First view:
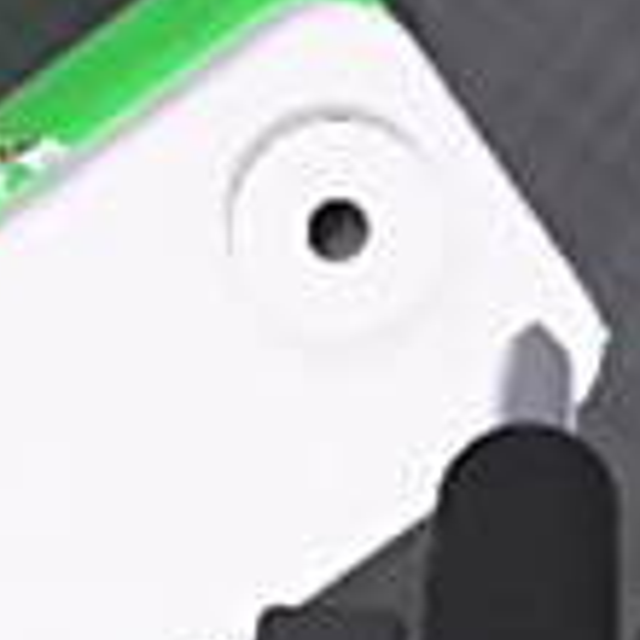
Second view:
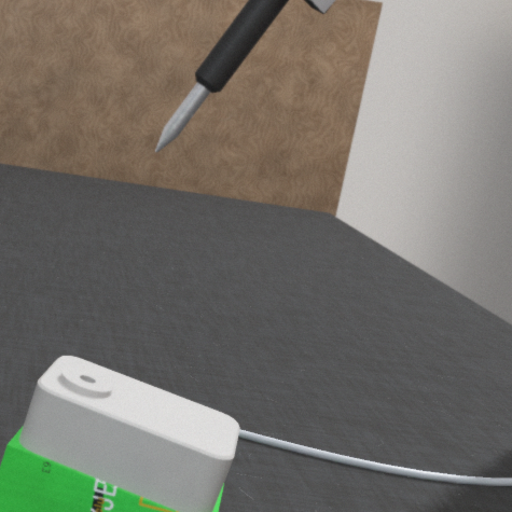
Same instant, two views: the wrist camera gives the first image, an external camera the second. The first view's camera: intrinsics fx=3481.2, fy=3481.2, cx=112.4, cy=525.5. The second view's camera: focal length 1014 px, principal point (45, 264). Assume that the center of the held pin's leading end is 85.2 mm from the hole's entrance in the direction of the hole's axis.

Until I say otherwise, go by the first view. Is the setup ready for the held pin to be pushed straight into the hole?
No. Tilt the held pin's rear end 11° right and 14° toward the top of the picture, pivoting on its tip. Move the held pin 1.6 mm left and 2.2 mm toward the bottom of the picture. Then guide it straight in.
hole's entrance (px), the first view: (337, 230)
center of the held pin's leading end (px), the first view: (535, 324)
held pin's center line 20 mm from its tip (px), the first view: (529, 446)
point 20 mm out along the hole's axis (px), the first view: (369, 254)
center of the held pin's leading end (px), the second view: (155, 152)
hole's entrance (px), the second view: (87, 379)
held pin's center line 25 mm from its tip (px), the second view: (200, 91)
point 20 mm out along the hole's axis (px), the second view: (104, 328)
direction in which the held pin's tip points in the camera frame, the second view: [-0.58, 0.79, 0.21]
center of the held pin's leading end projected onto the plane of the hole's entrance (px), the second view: (80, 377)
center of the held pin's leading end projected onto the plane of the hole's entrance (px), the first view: (355, 205)
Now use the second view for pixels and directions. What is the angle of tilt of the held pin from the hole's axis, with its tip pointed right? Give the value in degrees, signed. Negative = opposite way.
-18
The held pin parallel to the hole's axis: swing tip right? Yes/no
yes
